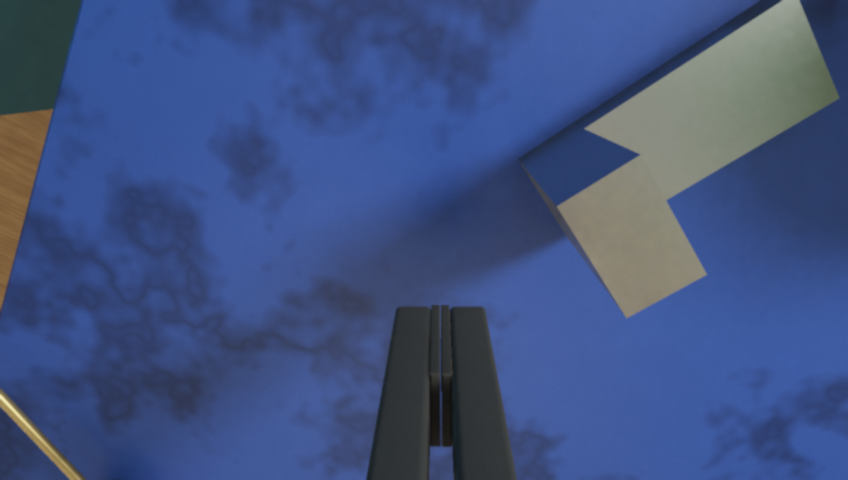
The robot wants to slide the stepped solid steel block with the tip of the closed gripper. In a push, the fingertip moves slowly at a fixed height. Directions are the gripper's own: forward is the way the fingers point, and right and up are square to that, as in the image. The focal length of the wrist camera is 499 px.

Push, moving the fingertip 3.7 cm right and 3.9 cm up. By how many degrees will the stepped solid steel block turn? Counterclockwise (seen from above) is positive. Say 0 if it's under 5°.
-14

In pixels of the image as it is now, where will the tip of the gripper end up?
(585, 199)
